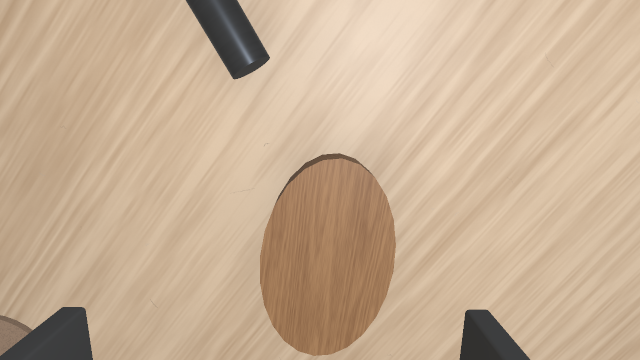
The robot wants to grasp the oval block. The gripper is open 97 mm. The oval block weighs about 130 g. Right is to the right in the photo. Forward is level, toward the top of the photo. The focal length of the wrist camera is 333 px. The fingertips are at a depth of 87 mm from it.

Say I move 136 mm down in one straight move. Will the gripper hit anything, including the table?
Yes

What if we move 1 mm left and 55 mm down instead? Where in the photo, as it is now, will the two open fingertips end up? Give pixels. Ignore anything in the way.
(172, 248) and (402, 250)

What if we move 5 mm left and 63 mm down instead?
(173, 240) and (390, 242)

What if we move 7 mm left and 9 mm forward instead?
(58, 304) and (438, 306)

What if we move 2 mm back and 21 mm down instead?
(134, 297) and (433, 299)

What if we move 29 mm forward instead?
(73, 229) and (471, 233)

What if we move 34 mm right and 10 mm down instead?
(230, 309) and (558, 311)
